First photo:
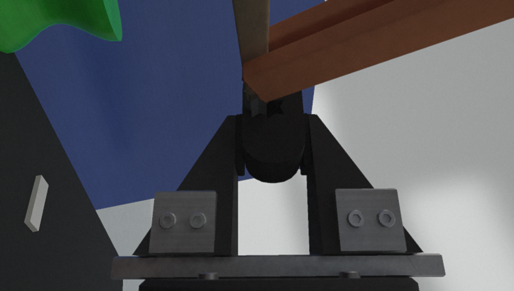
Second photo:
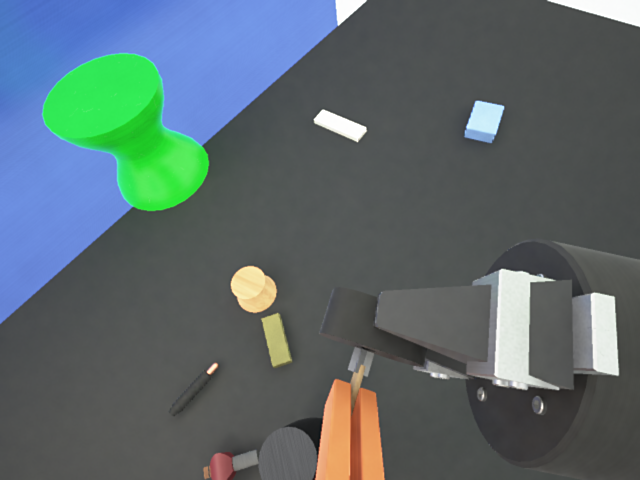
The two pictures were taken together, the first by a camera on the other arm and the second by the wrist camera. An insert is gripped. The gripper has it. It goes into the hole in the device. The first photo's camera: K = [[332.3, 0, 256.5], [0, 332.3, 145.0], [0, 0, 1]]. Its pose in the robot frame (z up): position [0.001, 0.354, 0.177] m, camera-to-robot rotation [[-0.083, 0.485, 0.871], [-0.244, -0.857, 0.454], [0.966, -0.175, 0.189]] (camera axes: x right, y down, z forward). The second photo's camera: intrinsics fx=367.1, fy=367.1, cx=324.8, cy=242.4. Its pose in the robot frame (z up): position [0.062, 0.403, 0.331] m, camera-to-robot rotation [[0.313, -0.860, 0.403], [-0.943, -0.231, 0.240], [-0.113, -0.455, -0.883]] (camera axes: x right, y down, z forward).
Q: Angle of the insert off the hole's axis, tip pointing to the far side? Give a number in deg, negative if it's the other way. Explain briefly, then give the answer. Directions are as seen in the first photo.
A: Tip at (257, 108)
30 mm back along its center line: (252, 32)
If it were straight, that would be at (255, 35)
The difference has a component of 3.0 px to the far side
At about 3.14 px/mm, that's 3.0 / 3.14 = 1.0 mm
Its back end leans asin(1.0 / 30) = 2° that way, so its tip points to the near side
Final answer: -2
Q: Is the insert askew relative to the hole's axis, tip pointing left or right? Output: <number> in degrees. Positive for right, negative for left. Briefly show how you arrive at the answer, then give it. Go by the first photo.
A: Tip at (257, 108)
30 mm back along its center line: (252, 32)
If it were straight, that would be at (255, 35)
The difference has a component of 2.6 px left
At about 4.29 px/mm, that's 2.6 / 4.29 = 0.6 mm
Its back end leans asin(0.6 / 30) = 1° that way, so its tip points right
Final answer: 1
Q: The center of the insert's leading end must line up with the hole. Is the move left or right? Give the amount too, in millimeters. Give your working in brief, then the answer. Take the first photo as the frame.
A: Tip at (257, 108), hole at (272, 107)
Gap along the axis ≈ 0.3 mm
Pushed straight in, it lands at (257, 108)
Its miss has a component of 14.7 px left
Scale that way ≈ 3.2 px/mm
Offset = 14.7 / 3.2 = 4.6 mm
Final answer: right, 4.6 mm
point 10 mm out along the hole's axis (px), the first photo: (272, 87)
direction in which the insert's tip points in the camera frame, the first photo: [0.04, 0.49, 0.87]
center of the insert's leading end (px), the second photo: (365, 350)
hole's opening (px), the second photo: (366, 349)
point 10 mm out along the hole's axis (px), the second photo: (358, 379)
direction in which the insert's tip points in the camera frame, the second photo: [0.33, -0.90, 0.29]
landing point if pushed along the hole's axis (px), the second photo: (365, 349)
